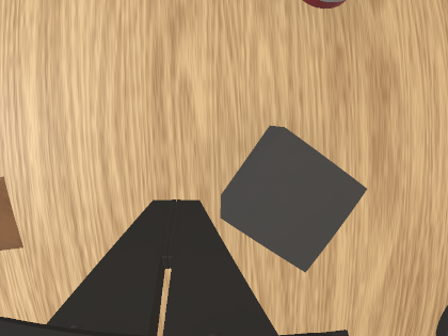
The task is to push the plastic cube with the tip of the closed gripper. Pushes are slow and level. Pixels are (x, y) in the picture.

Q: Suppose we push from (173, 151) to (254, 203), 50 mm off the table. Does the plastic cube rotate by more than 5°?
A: Yes
